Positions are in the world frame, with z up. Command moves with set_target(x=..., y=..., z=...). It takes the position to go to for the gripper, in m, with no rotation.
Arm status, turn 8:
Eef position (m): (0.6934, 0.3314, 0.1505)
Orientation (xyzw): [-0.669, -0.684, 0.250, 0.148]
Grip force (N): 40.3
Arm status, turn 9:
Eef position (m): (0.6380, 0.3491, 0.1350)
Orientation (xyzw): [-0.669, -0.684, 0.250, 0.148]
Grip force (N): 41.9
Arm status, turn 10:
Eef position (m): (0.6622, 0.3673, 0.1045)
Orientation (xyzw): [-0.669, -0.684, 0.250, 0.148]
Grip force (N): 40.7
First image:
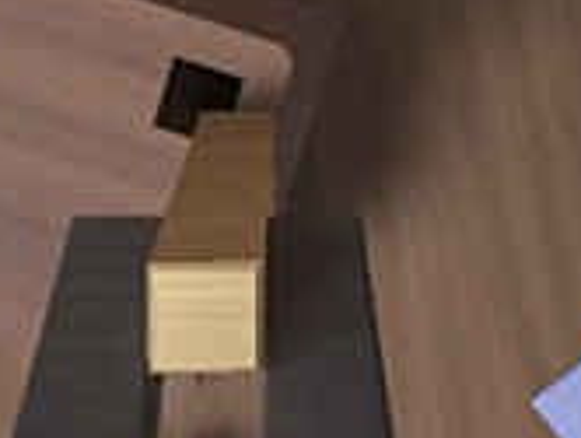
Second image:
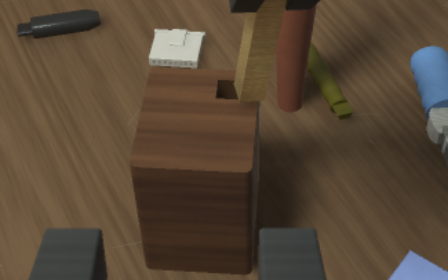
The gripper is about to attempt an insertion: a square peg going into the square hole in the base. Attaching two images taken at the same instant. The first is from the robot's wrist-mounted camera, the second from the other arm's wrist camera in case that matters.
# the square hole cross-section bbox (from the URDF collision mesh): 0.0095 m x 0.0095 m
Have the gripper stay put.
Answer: set_target(x=0.6622, y=0.3673, z=0.1045)

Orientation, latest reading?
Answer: [-0.669, -0.684, 0.250, 0.148]
